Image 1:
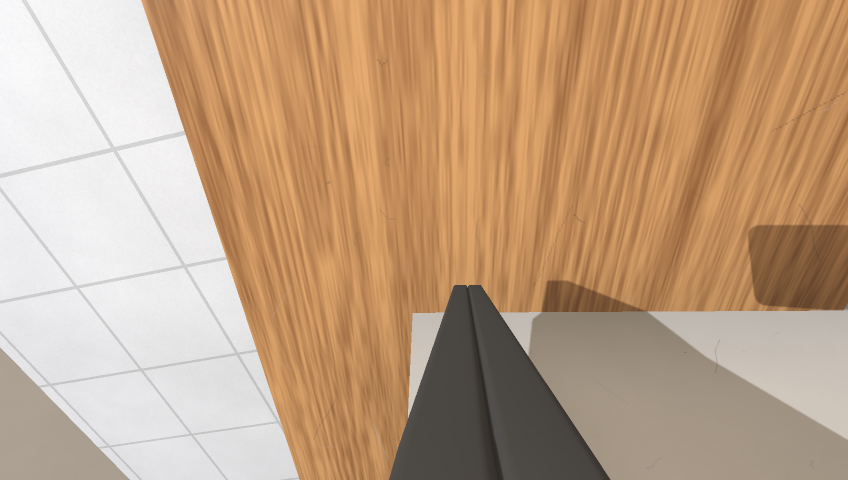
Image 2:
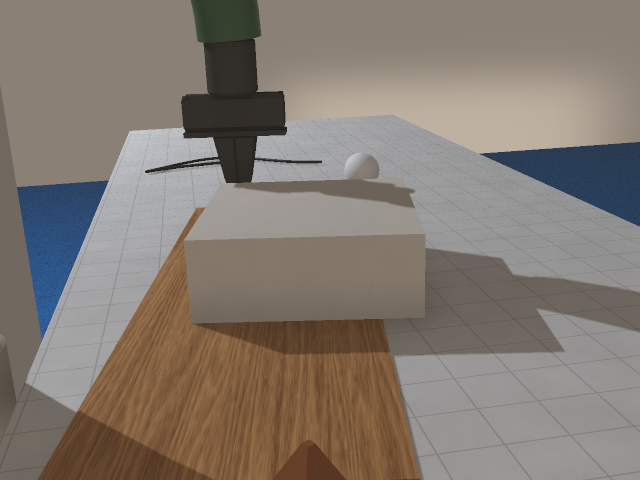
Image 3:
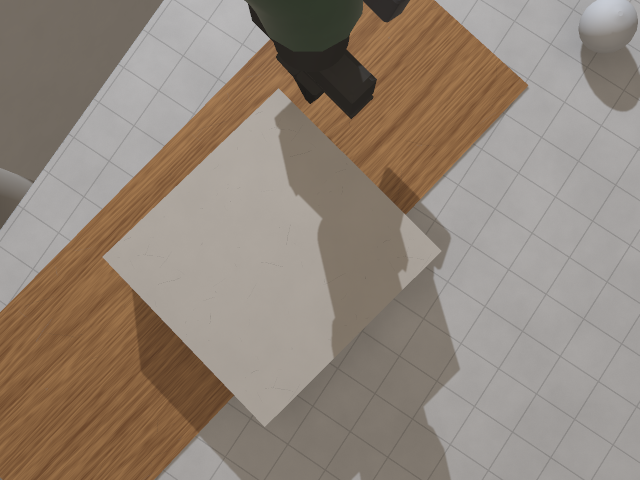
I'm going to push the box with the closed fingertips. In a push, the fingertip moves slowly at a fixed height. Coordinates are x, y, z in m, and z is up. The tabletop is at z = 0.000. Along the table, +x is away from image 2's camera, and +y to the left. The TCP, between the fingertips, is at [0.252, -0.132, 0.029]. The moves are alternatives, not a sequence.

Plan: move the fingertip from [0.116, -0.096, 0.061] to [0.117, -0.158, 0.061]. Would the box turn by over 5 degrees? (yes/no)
no

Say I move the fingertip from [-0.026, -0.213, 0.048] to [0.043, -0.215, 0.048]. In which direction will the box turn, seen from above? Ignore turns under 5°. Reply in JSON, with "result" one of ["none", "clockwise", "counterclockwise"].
{"result": "none"}

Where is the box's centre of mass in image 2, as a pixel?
[310, 241]

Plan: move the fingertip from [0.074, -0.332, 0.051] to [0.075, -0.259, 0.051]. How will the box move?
It slides, and turns clockwise by about 10° (seen from above).

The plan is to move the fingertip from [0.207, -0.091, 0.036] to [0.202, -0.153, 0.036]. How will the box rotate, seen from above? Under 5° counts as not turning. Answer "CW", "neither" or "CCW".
CW

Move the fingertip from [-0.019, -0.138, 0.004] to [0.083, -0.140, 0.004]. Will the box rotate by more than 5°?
Yes.

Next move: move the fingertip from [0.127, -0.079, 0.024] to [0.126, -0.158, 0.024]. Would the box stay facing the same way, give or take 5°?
Yes.

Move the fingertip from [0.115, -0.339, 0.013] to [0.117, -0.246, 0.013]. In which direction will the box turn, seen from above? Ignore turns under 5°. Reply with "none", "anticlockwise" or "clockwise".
none

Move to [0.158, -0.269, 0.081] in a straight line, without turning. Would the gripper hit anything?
Yes

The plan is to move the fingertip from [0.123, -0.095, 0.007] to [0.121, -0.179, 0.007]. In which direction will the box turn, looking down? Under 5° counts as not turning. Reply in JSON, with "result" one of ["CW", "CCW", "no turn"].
{"result": "no turn"}

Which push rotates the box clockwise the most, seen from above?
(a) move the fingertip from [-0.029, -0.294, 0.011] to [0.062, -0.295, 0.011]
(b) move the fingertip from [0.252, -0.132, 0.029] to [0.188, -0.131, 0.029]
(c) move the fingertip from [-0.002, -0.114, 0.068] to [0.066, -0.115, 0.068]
(c)

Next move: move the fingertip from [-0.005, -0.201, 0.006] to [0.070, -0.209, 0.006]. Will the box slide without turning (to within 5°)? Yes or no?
Yes

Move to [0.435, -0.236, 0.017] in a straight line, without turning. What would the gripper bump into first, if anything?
Nothing
